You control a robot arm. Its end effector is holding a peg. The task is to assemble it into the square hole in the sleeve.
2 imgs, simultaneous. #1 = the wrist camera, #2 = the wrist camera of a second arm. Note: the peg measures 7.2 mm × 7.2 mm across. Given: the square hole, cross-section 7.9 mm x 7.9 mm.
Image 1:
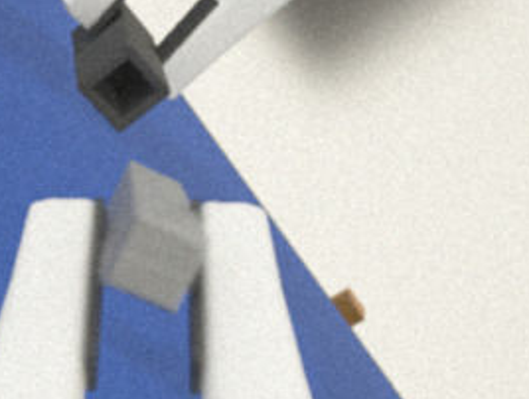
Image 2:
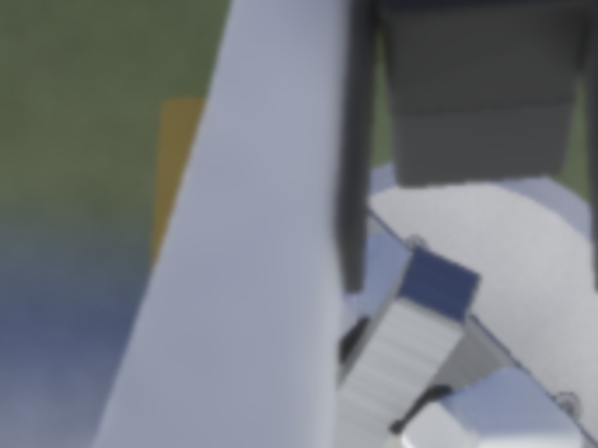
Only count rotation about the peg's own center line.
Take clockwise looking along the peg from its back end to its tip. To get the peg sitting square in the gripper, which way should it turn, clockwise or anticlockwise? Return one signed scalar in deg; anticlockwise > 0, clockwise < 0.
24

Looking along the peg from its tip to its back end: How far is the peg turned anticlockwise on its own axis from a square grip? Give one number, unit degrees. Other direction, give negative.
24

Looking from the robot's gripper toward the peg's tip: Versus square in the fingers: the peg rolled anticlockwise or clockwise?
clockwise
